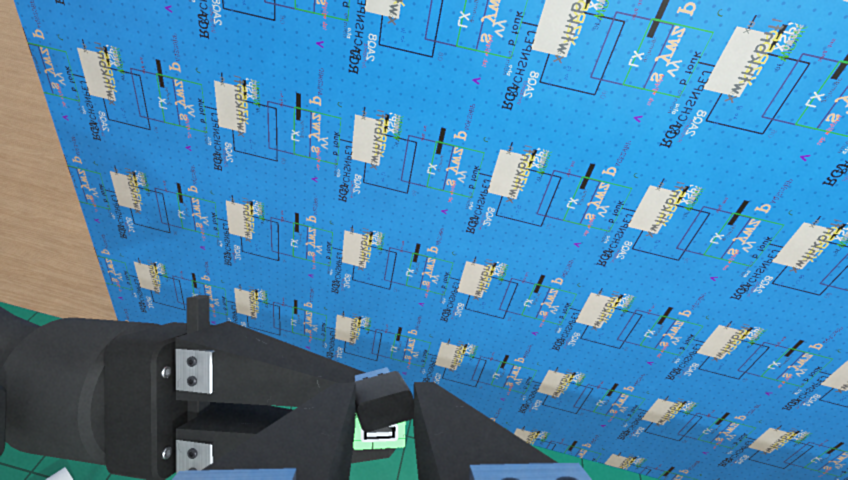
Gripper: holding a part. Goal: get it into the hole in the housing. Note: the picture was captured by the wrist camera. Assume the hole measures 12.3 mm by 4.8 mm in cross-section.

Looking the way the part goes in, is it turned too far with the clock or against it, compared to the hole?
Against it
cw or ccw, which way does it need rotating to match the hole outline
cw
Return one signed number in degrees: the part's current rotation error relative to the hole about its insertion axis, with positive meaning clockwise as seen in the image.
-12
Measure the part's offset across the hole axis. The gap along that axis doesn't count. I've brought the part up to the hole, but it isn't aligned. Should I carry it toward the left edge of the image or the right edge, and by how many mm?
The right edge, 0.8 mm
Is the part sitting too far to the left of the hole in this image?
Yes
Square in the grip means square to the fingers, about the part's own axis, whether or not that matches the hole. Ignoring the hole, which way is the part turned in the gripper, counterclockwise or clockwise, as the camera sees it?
It's turned counterclockwise in the gripper.
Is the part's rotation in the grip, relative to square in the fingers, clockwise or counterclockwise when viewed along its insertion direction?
Counterclockwise
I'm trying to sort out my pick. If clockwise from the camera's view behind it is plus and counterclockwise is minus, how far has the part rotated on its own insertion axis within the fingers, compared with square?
-12°
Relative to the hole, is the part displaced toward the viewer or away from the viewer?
Toward the viewer
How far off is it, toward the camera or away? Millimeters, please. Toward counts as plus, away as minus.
+25.7 mm
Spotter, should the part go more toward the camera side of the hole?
No
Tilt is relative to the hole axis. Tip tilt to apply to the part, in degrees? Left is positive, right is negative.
-6°
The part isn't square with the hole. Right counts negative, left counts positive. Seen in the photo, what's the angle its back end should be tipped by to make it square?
6°
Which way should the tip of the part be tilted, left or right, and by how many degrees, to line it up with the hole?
Right, 6 degrees
